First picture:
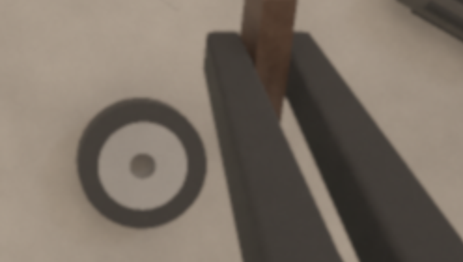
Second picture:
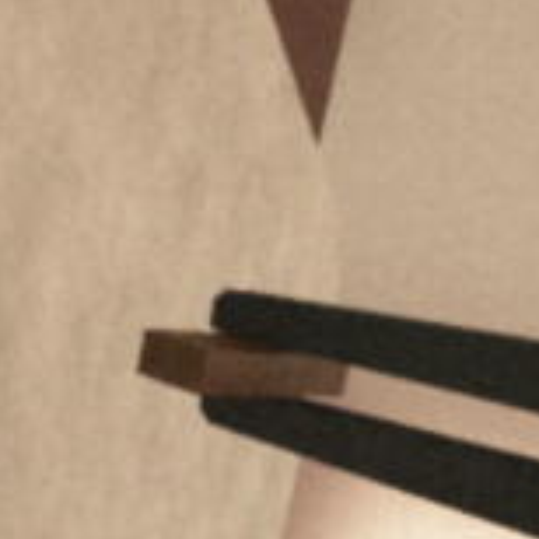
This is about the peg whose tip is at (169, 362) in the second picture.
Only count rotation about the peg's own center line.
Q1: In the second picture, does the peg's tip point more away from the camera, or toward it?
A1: toward
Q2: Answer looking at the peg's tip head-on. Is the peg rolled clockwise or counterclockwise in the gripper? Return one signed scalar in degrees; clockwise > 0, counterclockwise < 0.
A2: 5
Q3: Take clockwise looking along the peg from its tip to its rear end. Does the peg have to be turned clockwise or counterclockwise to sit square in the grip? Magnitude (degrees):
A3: counterclockwise, 5 degrees
